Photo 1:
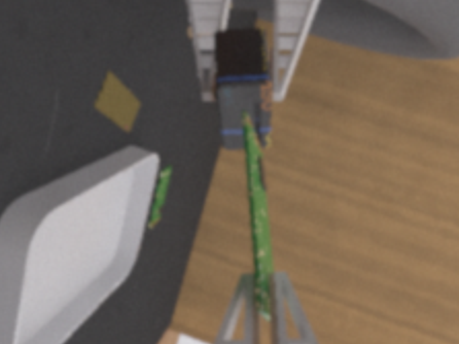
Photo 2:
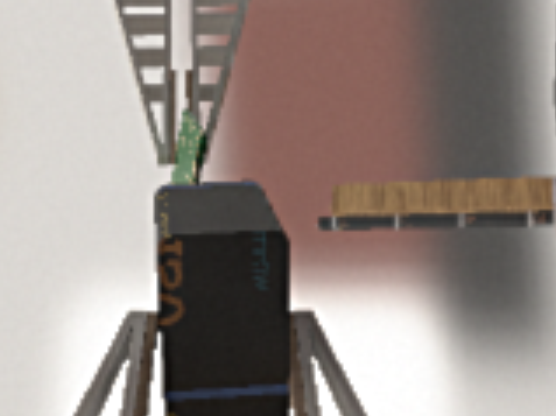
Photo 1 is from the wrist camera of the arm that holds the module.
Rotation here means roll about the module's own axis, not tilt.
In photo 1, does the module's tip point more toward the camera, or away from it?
away
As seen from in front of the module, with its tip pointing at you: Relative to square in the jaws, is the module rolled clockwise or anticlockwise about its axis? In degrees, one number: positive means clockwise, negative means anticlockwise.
11
